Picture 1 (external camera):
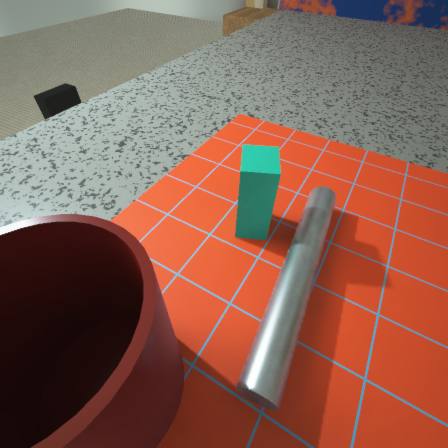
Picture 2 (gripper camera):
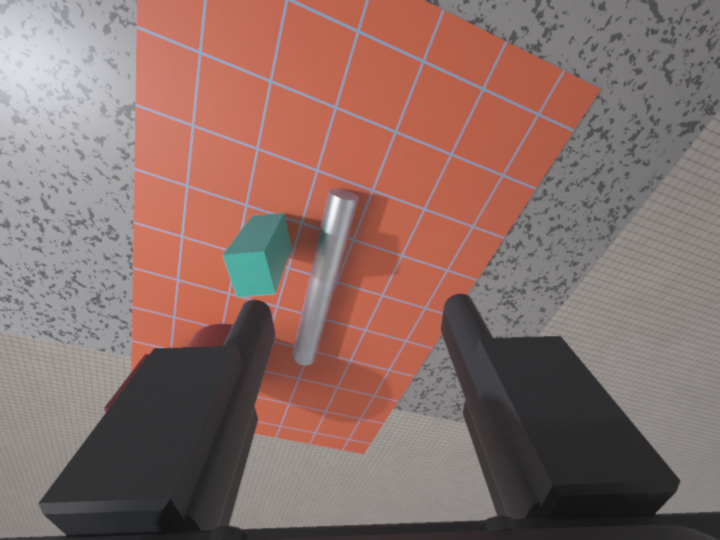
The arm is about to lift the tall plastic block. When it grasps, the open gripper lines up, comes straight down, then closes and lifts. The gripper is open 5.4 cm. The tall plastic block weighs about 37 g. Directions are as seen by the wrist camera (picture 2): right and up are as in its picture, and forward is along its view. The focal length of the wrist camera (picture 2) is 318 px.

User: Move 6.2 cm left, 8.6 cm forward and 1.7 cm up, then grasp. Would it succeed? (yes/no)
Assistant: no

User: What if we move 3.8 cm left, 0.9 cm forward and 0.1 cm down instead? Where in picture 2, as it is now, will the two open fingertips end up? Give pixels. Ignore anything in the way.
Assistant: (171, 318) and (325, 313)

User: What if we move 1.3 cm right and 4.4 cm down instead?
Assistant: (314, 454) and (481, 448)

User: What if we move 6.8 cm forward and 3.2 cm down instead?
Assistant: (308, 360) and (408, 357)

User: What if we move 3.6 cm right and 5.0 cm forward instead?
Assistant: (376, 302) and (488, 299)
